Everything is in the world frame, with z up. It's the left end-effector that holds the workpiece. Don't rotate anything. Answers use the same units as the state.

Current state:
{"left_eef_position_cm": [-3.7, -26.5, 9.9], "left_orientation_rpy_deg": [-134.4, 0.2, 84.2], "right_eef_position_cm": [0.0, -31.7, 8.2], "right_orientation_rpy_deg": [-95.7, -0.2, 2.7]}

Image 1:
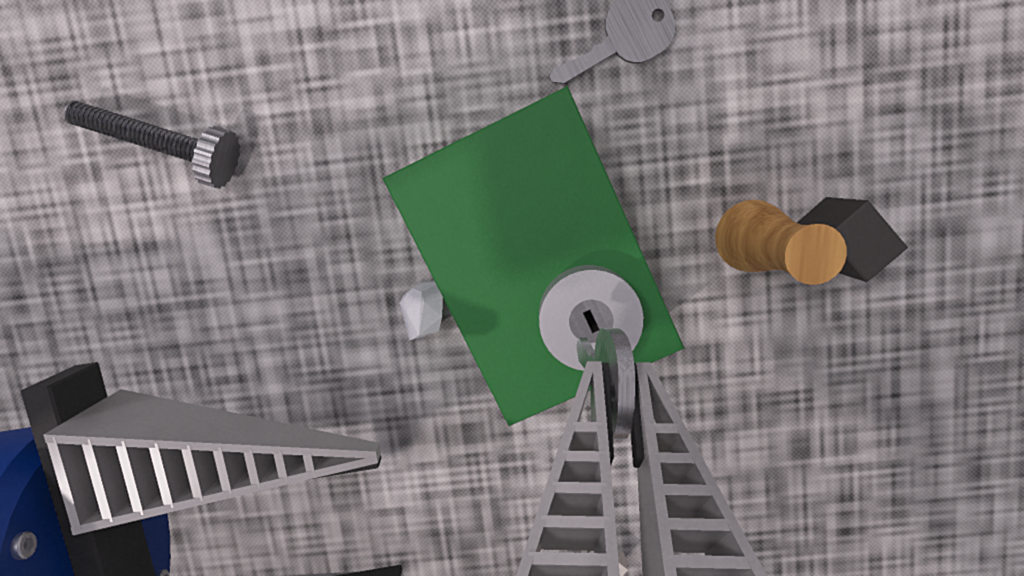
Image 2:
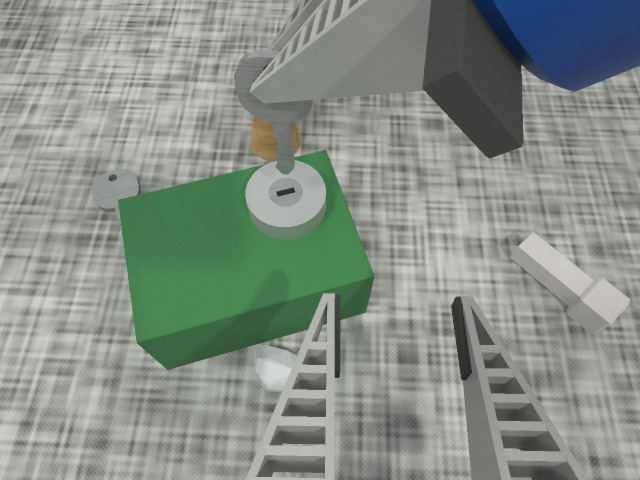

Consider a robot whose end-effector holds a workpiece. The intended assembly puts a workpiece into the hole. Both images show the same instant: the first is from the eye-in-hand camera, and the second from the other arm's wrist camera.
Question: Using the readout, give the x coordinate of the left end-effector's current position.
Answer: -3.7

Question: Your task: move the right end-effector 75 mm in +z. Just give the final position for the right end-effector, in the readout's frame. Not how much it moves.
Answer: [0.0, -31.7, 15.7]

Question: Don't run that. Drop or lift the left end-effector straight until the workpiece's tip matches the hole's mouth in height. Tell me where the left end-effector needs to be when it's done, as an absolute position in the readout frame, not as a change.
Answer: [-3.7, -26.5, 8.1]
